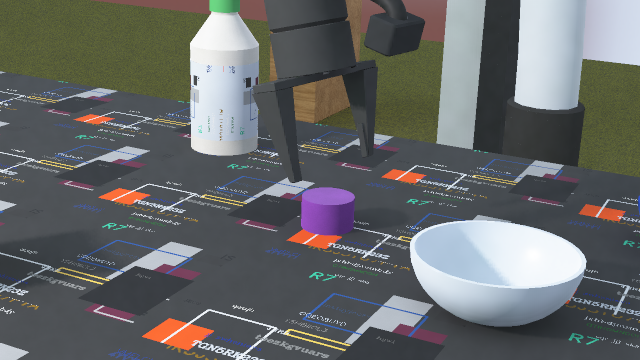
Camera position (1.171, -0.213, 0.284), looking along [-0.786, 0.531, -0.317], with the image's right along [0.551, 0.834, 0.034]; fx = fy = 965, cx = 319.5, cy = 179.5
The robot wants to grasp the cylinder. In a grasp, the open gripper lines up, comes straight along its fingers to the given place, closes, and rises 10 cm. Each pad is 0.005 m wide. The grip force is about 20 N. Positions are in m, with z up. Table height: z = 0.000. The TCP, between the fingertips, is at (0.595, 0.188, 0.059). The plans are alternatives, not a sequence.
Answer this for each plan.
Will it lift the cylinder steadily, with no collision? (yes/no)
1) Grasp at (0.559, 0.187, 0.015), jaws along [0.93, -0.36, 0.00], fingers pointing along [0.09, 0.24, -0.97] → no
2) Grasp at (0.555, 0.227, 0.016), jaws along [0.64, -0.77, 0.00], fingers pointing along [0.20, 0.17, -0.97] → no
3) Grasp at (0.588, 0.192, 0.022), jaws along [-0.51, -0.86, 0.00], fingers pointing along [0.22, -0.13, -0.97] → no
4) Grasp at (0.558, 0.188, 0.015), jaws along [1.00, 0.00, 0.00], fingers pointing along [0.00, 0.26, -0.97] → no
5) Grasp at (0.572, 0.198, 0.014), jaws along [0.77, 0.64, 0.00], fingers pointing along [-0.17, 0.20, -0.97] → yes
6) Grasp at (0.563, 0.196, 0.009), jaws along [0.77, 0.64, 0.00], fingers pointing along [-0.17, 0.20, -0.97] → yes
